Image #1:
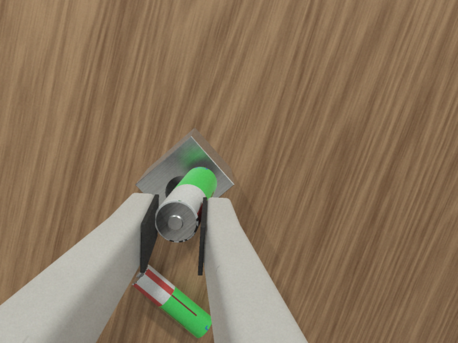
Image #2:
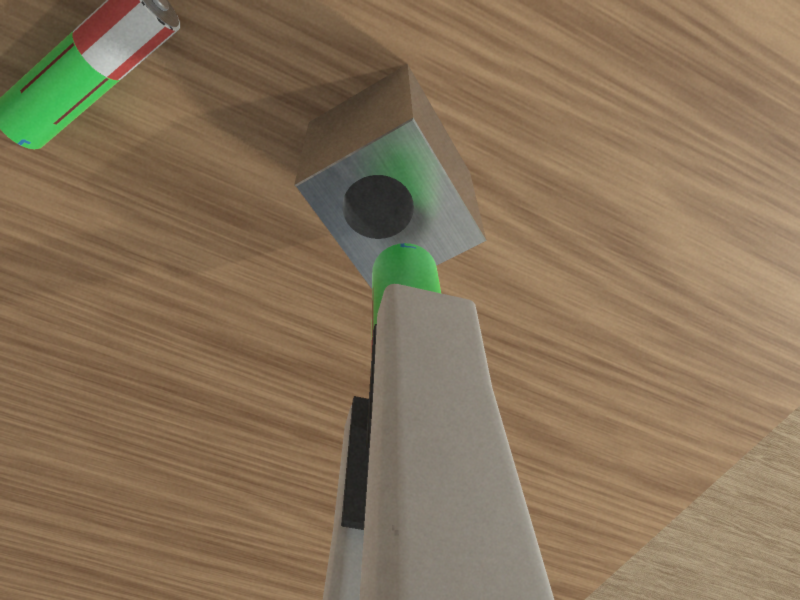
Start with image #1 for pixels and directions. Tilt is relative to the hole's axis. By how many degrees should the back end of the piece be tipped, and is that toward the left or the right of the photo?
7°, toward the right.

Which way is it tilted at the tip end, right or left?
right

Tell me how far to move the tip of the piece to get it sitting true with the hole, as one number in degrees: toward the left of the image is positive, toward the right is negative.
7°

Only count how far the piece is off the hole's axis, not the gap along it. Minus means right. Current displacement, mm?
-8.9 mm

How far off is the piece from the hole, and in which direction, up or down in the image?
7.4 mm up
